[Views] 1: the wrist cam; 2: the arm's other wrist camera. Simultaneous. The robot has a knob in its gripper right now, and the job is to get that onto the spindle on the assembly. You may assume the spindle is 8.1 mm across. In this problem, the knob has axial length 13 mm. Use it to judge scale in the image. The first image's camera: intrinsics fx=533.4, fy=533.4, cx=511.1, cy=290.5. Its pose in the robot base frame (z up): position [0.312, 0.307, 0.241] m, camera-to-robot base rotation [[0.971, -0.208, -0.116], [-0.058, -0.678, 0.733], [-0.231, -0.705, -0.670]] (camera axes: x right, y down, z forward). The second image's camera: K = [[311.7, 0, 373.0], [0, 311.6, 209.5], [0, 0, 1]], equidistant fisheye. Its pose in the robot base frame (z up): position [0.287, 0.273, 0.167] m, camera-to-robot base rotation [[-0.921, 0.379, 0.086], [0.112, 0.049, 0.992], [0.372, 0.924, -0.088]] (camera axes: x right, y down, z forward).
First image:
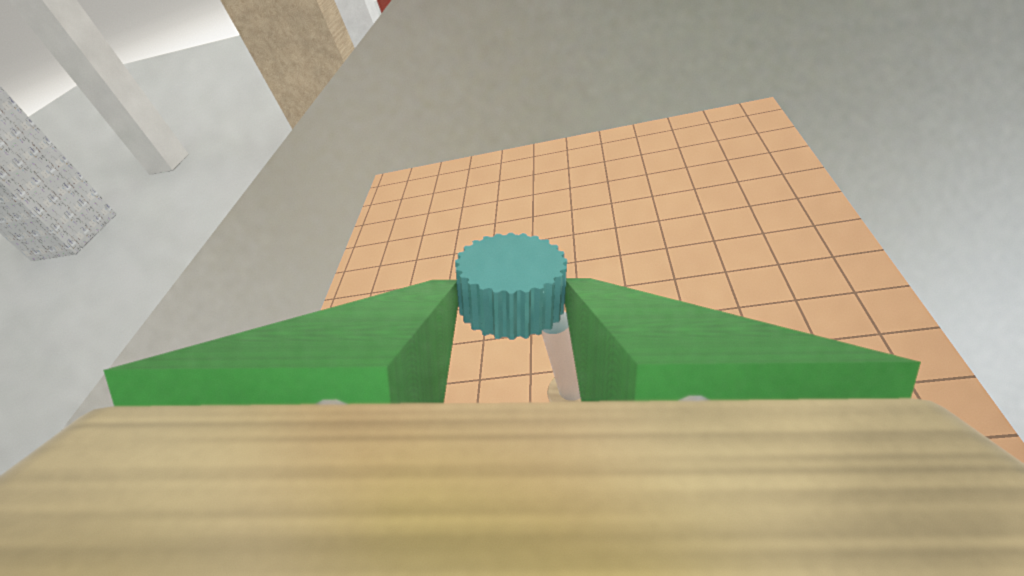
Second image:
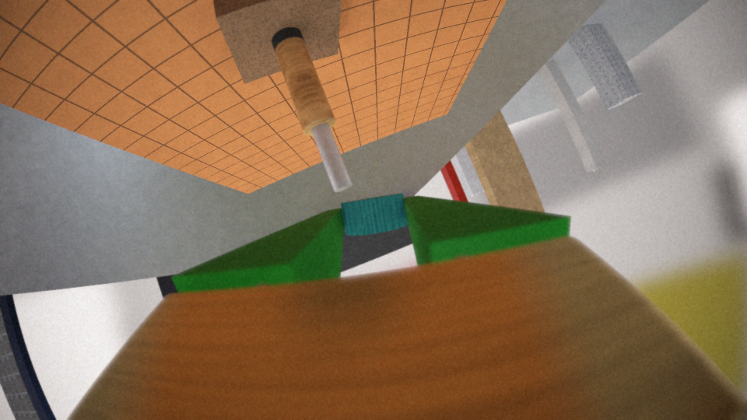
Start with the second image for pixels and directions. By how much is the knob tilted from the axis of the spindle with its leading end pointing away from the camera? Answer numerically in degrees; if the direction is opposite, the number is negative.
-9
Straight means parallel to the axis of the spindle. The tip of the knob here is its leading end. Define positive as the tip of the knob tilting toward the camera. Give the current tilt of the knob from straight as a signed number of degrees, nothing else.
9
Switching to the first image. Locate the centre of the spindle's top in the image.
[554, 321]
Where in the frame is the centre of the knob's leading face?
[511, 305]
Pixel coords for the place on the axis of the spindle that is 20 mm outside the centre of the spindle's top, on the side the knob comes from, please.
[539, 263]
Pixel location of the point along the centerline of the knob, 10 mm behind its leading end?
[511, 271]
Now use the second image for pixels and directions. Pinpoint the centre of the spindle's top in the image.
[343, 188]
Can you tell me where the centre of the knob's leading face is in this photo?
[371, 198]
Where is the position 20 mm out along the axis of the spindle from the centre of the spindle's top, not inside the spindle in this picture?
[361, 233]
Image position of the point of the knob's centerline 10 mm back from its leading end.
[375, 222]
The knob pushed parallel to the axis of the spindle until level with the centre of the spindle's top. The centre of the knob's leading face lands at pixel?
[364, 179]
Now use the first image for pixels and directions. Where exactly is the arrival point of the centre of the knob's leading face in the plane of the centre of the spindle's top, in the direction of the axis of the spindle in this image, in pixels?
[519, 327]
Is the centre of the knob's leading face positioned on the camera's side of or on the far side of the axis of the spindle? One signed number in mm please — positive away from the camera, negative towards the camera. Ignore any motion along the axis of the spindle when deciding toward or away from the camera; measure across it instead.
+2
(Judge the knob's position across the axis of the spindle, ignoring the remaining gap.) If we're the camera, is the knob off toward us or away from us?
away from us
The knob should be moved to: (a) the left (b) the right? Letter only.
b
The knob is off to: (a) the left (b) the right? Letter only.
a
